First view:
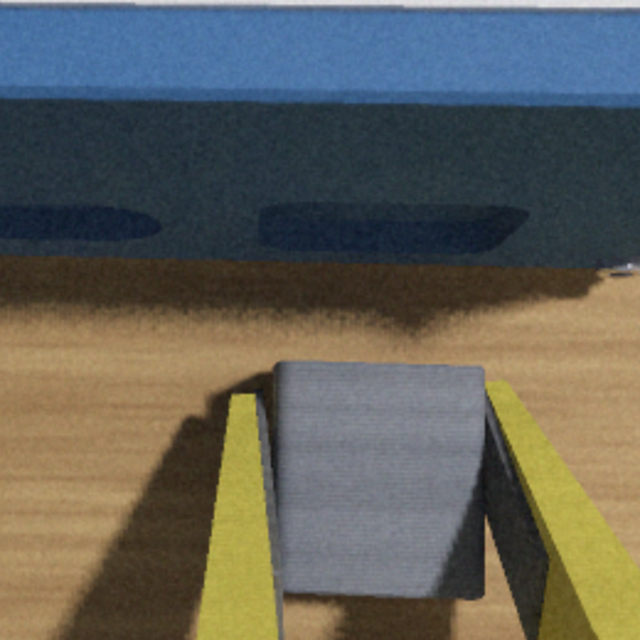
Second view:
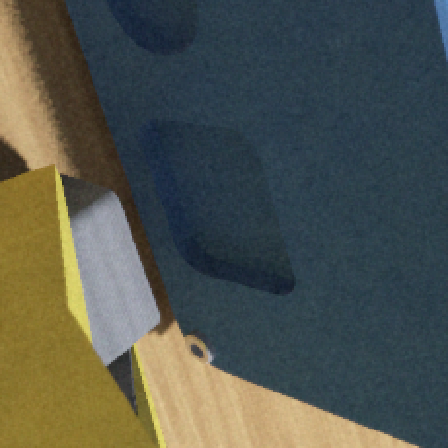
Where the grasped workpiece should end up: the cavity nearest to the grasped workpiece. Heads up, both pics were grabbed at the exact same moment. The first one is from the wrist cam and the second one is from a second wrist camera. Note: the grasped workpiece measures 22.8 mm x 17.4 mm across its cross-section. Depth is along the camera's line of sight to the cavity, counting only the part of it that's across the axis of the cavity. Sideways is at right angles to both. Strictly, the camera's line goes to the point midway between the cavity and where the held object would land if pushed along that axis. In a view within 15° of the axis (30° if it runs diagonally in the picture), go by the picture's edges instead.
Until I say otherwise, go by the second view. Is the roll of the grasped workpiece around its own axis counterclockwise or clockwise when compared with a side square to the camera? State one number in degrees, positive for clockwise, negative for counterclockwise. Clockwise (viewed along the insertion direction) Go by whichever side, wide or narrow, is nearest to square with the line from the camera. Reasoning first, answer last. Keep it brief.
Across its leading end, its midline runs from [79, 179] to [125, 305]
Square to the camera, that would run from [59, 182] to [148, 307]
So it's rolled about 33° clockwise
Final answer: 33
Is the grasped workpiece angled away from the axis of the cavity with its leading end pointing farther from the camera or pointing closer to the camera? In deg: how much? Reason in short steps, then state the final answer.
If it were straight, the grasped workpiece would be seen about 60° from end-on
It's seen about 65° from end-on
Its back end leans 65 - 60 = 5° farther from the camera, so its leading end points closer to the camera
Final answer: closer, 5 deg
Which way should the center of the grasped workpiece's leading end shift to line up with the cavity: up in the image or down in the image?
down
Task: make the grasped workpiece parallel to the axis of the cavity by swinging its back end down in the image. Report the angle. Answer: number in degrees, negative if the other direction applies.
3
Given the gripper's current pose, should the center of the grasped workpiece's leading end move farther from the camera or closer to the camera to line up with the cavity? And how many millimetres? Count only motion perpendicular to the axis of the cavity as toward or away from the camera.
closer, 8.3 mm
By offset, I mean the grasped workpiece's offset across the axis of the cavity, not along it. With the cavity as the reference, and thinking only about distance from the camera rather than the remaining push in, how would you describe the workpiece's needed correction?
Closer to the camera
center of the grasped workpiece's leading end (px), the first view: [372, 364]
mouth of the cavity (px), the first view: [384, 230]
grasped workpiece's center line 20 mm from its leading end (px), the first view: [370, 540]
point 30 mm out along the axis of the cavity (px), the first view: [385, 509]
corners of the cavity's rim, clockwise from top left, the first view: [260, 200], [540, 206], [489, 255], [256, 249]
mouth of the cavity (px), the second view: [214, 206]
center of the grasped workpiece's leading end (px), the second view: [103, 244]
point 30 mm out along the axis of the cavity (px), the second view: [71, 332]
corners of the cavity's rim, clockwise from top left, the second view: [132, 116], [251, 129], [302, 302], [183, 268]
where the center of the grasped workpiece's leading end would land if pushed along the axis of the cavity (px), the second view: [162, 195]
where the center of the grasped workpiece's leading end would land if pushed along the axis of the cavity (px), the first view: [372, 250]
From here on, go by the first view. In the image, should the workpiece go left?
No
